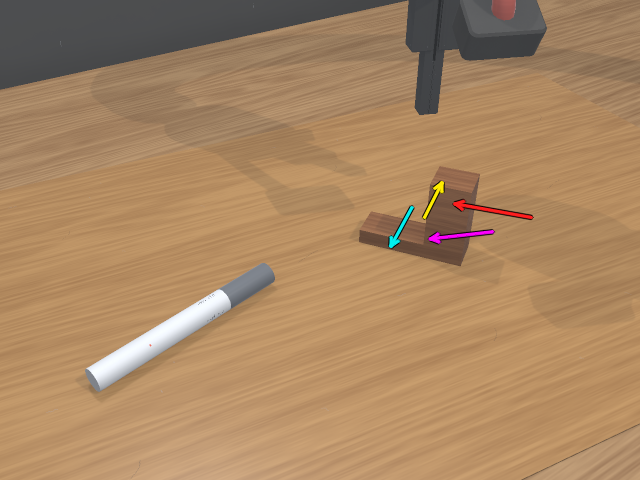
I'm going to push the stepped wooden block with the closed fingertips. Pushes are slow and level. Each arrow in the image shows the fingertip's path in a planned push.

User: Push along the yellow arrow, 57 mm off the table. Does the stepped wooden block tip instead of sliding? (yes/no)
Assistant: yes
